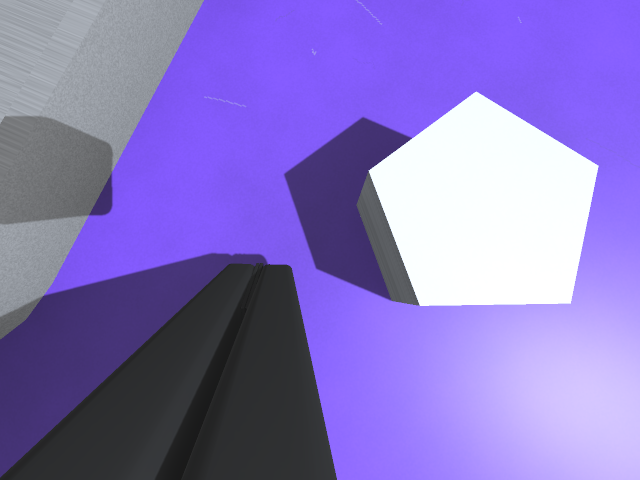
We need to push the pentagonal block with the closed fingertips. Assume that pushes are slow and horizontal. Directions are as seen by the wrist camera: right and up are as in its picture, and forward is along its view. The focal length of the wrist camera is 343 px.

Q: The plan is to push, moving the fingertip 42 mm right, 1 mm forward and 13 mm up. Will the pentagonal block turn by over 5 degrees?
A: No.

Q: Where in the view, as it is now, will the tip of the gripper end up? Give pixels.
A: [402, 235]

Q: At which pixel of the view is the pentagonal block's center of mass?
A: [458, 219]

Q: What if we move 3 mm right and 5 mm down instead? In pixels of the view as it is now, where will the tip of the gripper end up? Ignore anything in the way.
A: [272, 297]

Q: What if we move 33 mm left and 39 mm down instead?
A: [148, 411]

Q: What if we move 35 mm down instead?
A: [261, 399]

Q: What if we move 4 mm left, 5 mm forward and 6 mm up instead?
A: [251, 259]
